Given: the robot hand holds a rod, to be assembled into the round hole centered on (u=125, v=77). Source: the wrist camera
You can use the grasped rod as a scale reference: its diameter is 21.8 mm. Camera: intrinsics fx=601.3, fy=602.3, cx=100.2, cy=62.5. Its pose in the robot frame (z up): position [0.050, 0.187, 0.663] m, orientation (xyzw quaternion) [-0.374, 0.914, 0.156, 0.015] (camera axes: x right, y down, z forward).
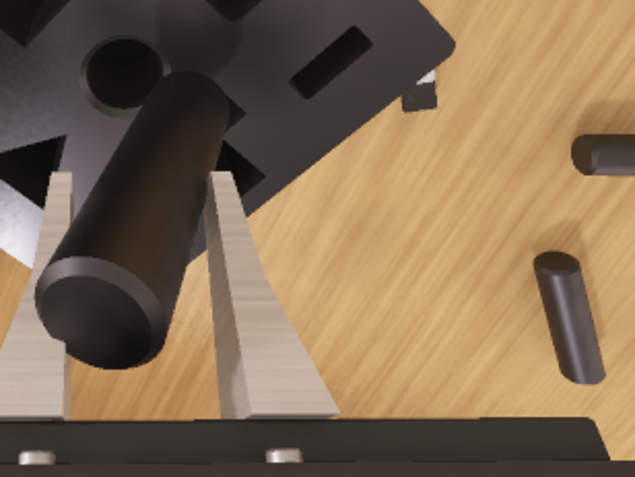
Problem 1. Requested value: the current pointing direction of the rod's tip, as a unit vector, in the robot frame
[-0.06, -0.19, -0.98]

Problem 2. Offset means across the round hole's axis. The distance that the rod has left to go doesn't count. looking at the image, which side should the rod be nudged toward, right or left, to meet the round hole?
left

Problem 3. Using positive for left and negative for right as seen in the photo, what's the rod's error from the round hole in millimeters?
-15.7 mm

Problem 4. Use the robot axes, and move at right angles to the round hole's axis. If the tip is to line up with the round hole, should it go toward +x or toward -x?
+x

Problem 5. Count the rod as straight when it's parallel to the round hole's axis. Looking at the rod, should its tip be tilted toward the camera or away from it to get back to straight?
toward

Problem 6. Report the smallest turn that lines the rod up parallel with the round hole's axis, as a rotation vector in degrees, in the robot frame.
[11, -15, 2]

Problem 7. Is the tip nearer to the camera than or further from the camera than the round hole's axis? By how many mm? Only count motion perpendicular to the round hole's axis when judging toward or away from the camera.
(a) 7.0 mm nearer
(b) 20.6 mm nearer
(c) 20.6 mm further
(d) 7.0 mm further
d

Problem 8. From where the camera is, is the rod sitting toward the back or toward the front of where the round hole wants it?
back

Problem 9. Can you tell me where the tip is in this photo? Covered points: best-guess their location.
(189, 105)

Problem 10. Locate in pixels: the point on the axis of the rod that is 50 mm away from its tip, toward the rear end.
(142, 213)

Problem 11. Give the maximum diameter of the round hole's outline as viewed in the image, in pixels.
78 px

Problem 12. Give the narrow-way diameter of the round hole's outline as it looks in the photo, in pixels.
70 px

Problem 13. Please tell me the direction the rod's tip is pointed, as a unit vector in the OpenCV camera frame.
[0.31, -0.36, 0.88]

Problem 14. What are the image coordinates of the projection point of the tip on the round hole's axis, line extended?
(126, 94)

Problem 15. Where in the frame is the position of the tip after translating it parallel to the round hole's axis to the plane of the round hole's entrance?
(184, 89)
